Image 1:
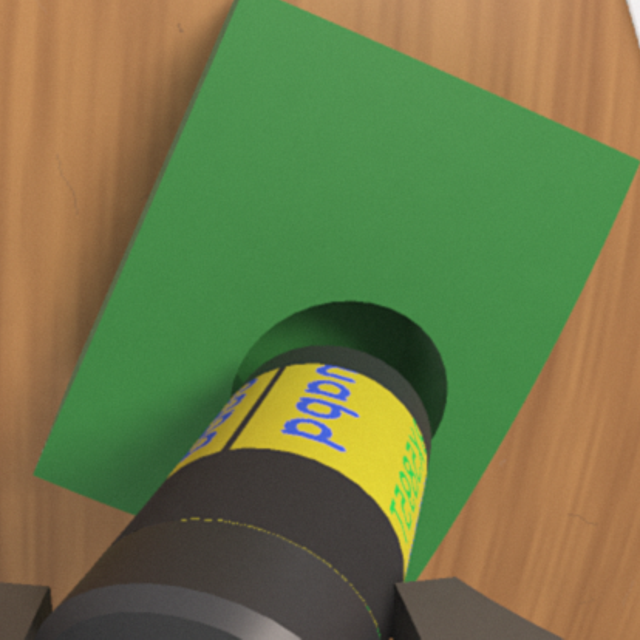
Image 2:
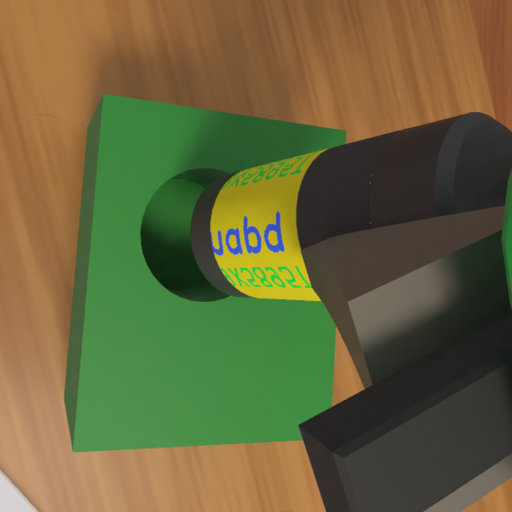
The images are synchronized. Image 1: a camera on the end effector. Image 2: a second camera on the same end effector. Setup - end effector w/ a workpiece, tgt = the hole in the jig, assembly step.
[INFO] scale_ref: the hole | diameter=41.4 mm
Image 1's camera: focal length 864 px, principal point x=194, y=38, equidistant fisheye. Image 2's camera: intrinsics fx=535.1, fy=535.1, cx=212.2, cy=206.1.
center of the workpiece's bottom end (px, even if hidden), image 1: x=330, y=435
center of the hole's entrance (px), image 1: x=340, y=402
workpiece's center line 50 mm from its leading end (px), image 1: x=248, y=602
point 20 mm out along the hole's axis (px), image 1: x=356, y=453
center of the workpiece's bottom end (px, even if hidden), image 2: x=237, y=234
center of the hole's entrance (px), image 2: x=206, y=234
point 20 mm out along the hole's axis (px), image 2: x=228, y=234
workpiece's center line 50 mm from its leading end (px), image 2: x=386, y=219
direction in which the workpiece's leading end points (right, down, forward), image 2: [-0.59, 0.11, 0.80]
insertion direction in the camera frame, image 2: [-0.31, 0.05, 0.95]
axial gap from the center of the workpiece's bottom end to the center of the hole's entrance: 16 mm
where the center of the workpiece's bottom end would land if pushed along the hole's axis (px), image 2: x=219, y=234
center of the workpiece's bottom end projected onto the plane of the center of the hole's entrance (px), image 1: x=319, y=396

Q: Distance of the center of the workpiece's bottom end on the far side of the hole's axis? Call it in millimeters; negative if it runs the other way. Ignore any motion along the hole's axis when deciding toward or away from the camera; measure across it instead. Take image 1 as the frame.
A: -3

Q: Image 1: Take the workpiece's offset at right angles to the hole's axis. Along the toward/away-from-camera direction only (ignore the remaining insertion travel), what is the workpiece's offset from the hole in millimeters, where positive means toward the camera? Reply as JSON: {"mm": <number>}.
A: {"mm": 3}

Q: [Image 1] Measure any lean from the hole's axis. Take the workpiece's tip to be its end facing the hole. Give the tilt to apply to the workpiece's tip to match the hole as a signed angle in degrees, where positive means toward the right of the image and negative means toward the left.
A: -17°

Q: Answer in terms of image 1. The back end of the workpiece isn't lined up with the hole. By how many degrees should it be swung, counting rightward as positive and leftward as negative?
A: +17°

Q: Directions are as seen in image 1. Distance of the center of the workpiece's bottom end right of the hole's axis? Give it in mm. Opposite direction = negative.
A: -3

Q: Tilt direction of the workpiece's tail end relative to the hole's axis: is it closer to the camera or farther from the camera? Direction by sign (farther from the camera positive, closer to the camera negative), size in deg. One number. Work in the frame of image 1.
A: -7

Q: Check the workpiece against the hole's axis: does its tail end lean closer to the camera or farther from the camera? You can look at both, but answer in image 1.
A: closer

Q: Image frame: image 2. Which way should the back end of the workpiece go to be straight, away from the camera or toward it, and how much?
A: Toward the camera, 18 degrees.

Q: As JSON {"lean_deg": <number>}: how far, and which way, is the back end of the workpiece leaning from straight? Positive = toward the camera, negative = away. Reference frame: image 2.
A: {"lean_deg": -18}
